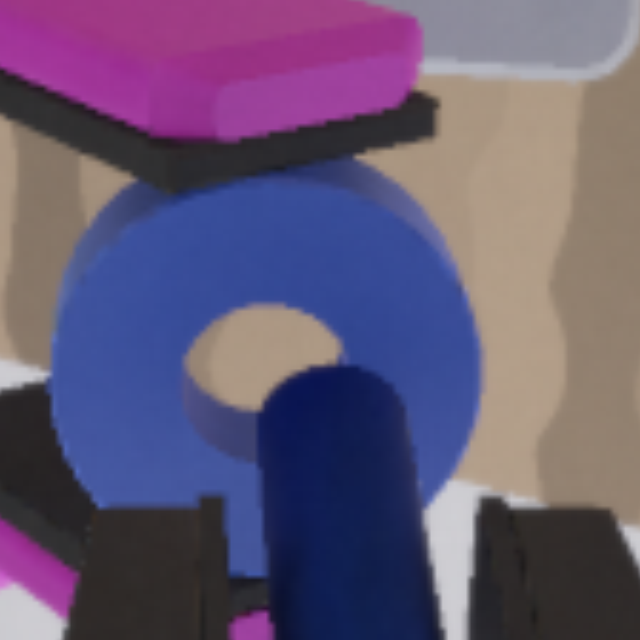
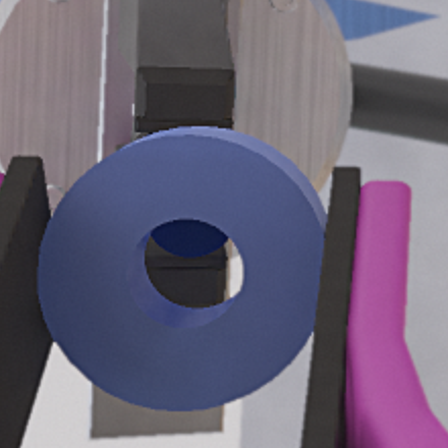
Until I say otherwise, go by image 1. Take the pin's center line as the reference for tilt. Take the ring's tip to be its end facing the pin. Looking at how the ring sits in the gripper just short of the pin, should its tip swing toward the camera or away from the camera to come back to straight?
Its tip should swing 10.1° away from the camera.

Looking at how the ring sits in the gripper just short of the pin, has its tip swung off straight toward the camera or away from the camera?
Its tip has swung 10.1° toward the camera.

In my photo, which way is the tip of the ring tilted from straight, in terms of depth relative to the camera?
Toward the camera

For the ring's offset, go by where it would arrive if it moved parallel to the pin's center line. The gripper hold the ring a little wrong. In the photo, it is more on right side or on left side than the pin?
Left side

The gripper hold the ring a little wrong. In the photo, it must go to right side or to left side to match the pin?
Right side

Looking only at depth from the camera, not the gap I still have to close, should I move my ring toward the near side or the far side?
Toward the far side.

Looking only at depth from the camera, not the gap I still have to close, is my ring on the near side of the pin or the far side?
It's on the near side.

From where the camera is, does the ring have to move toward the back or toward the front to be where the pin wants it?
back
